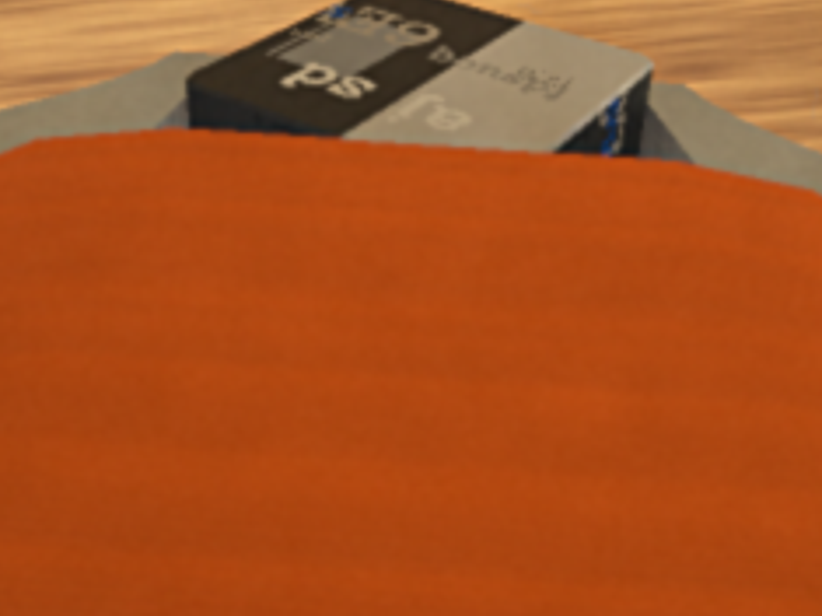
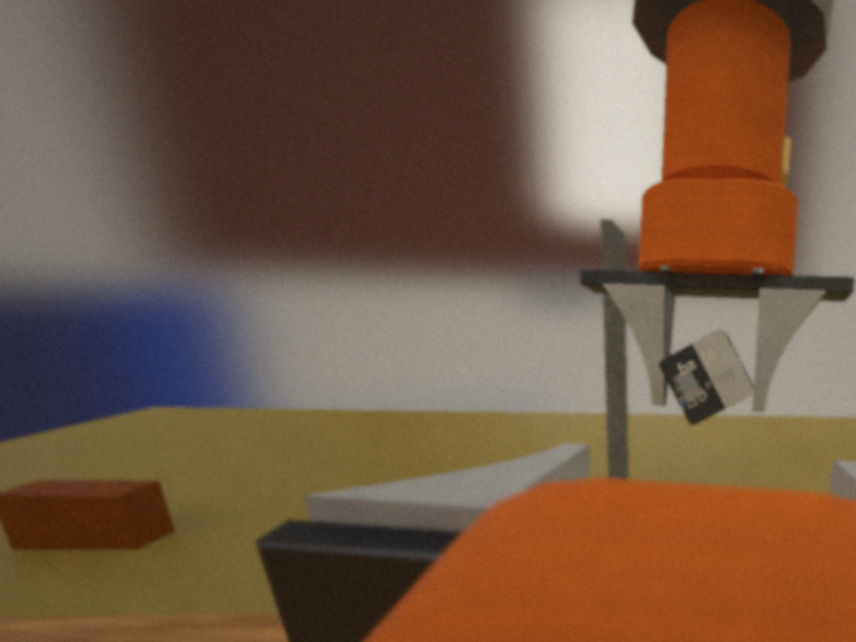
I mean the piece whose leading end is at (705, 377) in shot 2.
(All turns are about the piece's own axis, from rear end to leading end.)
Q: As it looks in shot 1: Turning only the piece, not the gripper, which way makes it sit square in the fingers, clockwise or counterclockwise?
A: Counterclockwise
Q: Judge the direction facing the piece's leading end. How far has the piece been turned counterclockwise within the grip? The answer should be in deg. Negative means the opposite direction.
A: 31
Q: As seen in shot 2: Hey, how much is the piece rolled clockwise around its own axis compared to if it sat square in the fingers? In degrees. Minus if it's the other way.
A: -31
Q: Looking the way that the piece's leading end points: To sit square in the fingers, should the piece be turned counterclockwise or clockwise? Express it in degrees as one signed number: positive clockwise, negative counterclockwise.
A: -31
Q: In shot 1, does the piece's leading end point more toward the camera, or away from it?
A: Away
